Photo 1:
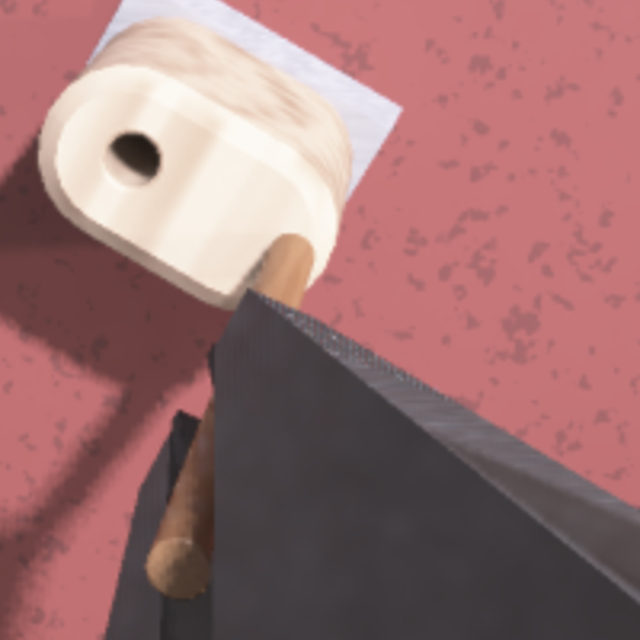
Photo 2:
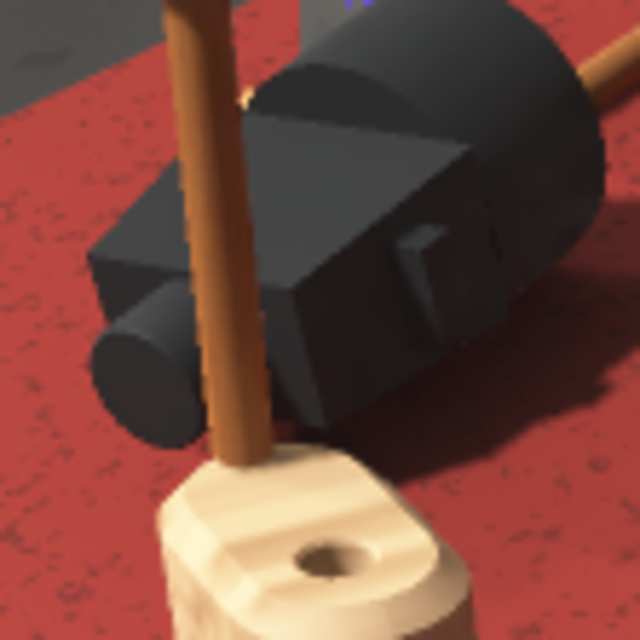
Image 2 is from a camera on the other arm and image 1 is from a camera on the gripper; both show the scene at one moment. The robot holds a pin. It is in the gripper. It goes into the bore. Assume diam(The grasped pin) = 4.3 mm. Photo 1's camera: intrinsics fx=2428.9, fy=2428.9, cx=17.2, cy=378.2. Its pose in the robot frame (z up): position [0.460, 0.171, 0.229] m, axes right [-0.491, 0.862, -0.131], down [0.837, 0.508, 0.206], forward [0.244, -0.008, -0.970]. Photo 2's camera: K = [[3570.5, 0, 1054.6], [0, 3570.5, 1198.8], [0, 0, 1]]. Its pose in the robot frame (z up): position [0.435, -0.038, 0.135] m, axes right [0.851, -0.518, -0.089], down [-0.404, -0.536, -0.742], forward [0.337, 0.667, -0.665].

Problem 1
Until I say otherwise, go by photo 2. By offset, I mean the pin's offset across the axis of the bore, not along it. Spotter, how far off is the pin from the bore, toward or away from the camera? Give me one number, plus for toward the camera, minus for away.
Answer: -15.7 mm

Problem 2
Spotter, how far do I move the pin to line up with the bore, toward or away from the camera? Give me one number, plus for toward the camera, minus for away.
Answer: +15.7 mm

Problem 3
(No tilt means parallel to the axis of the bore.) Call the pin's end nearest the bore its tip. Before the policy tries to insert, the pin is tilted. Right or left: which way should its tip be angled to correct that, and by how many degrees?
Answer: Right, 2 degrees

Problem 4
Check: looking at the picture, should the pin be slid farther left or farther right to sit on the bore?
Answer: Farther right

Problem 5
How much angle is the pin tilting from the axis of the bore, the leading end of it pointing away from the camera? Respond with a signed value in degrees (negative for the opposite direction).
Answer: -1

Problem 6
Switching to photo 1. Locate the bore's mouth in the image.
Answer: (131, 161)

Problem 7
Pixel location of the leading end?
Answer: (291, 255)

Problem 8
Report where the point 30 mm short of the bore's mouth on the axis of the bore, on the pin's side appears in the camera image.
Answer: (77, 243)

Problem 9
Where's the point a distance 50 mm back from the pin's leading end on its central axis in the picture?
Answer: (219, 456)

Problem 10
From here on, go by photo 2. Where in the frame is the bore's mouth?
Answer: (336, 557)

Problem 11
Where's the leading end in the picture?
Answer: (243, 455)

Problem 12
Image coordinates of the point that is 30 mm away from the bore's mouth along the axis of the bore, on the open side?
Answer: (278, 119)

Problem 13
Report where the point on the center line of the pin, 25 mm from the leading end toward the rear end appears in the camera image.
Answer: (207, 103)

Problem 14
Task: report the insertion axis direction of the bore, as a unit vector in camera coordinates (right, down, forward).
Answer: [-0.01, 0.78, 0.62]

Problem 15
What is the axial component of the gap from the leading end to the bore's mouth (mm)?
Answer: 0.2 mm

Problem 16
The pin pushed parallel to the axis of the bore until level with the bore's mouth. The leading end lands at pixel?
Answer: (244, 458)

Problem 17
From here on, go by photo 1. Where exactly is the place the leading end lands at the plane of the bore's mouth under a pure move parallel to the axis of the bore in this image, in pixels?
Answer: (291, 254)

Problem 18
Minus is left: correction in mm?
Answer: -14.5 mm

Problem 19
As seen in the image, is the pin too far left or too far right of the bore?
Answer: Too far right

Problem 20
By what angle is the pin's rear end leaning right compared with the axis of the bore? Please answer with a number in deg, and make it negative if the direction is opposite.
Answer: -1
